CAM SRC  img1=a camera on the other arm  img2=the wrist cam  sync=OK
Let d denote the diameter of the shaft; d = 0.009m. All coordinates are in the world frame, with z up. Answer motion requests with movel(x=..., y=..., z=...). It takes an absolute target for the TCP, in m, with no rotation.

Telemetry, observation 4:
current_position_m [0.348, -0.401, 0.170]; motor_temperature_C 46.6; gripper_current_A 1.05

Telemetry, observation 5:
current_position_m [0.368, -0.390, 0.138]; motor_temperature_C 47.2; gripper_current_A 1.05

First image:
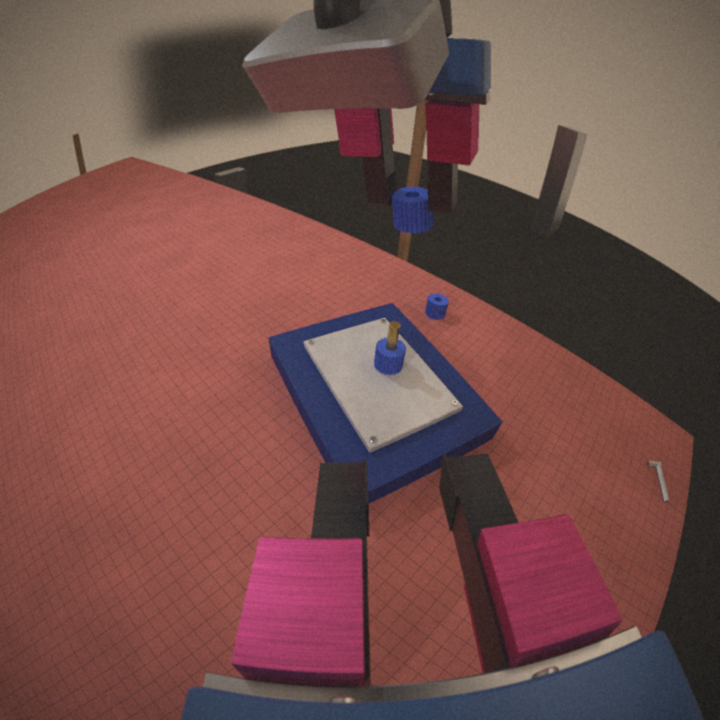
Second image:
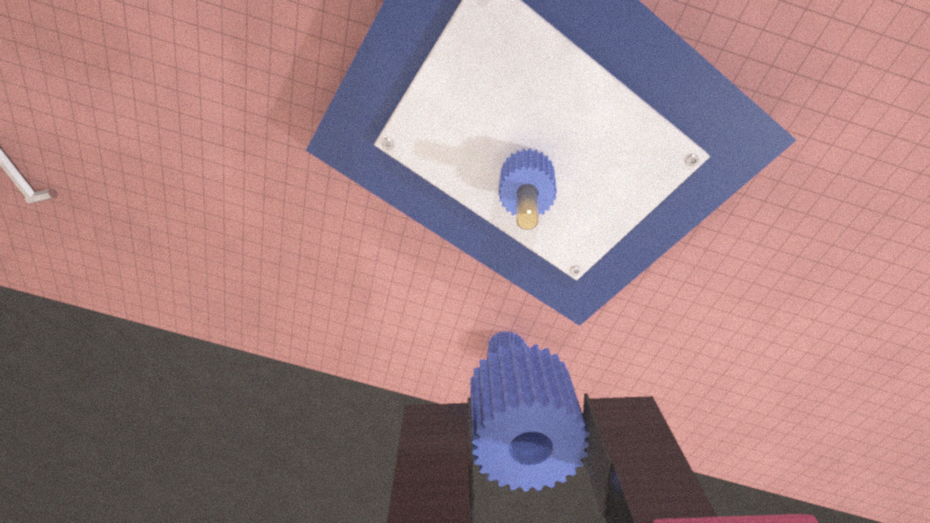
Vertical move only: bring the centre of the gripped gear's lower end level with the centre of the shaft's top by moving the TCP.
movel(x=0.368, y=-0.390, z=0.051)
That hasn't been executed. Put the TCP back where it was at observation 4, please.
movel(x=0.348, y=-0.401, z=0.170)
